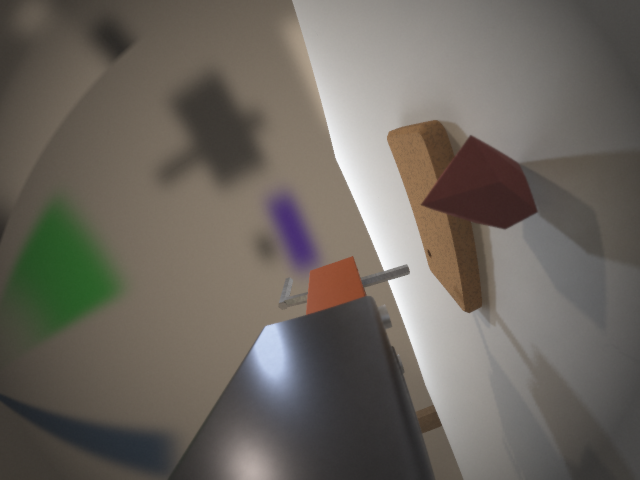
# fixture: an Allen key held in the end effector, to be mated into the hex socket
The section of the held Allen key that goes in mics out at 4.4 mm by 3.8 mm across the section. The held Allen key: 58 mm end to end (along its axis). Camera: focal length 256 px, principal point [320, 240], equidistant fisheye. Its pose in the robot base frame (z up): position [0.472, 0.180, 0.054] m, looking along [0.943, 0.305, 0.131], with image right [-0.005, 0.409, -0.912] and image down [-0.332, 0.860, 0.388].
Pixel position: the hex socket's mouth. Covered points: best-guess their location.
[429, 253]
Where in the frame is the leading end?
[408, 269]
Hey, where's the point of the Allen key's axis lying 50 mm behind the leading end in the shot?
[295, 300]
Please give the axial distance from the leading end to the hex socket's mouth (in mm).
12 mm
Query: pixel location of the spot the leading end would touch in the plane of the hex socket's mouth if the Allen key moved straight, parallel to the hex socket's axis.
[433, 257]
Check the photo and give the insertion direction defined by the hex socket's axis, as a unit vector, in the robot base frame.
[0.00, 0.00, -1.00]
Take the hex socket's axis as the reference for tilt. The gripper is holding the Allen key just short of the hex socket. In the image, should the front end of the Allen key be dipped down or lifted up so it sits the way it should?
up
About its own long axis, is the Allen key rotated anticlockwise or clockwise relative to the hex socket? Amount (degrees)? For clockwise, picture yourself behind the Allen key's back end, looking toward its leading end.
Hard to tell from this view: probably between 33° clockwise and 12° anticlockwise. I'd look again from closer, or from another side.
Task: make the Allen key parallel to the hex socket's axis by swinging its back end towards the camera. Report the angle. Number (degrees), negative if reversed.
-1
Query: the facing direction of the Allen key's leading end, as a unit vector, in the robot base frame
[-0.04, 0.11, -0.99]
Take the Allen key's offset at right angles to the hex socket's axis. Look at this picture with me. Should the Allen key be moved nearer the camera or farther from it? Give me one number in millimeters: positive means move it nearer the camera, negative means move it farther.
-3 mm
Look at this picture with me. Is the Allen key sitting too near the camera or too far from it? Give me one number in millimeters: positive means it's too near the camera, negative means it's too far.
+3 mm
